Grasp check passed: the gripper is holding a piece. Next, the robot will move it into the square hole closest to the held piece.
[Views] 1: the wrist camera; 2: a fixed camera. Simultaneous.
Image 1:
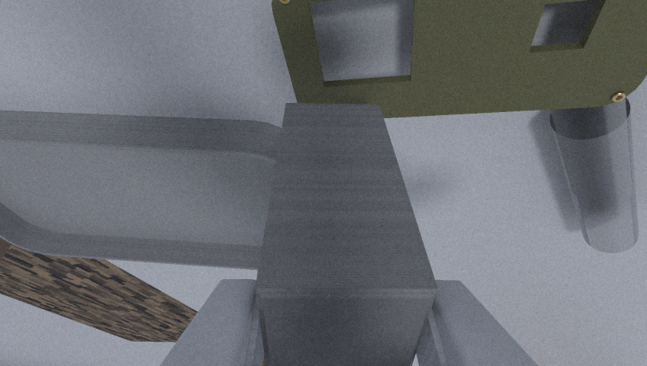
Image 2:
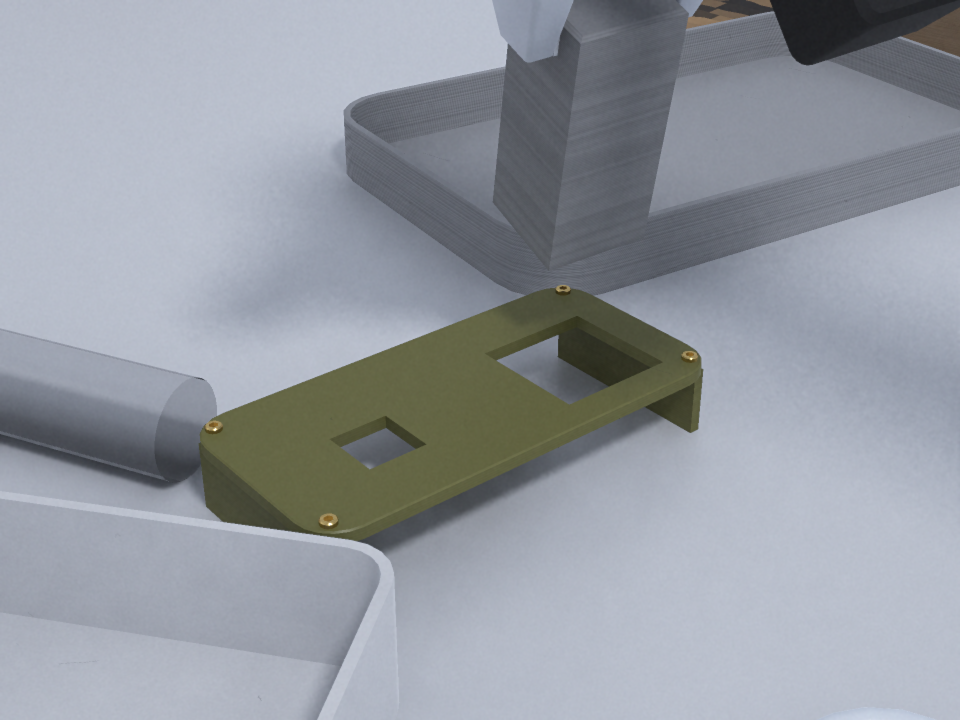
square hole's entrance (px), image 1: (363, 45)
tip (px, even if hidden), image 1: (331, 142)
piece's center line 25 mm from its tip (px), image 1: (333, 187)
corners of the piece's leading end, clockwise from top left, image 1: (289, 104), (374, 106), (366, 175), (292, 174)
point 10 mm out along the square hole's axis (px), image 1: (362, 63)
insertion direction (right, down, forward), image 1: [0.09, -0.80, 0.59]
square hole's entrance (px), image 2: (573, 357)
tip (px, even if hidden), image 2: (567, 223)
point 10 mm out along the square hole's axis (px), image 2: (574, 324)
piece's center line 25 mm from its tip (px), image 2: (578, 148)
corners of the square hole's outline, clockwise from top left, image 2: (484, 353), (577, 315), (663, 362), (569, 404)
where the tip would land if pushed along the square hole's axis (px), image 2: (564, 322)
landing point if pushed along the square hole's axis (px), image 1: (336, 85)
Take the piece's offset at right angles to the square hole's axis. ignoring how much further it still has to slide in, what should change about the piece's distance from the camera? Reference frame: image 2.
make it closer
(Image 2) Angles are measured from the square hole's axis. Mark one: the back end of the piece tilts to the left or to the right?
right
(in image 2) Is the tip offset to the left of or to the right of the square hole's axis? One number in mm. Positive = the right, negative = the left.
-2.8
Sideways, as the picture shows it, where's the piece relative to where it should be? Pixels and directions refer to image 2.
Too far left
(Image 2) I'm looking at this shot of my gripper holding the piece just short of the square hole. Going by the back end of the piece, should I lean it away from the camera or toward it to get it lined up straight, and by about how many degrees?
Away from the camera, 17°
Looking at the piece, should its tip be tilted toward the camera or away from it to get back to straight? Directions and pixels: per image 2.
toward
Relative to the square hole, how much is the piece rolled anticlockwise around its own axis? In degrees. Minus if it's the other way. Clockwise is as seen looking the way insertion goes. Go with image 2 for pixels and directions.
-10
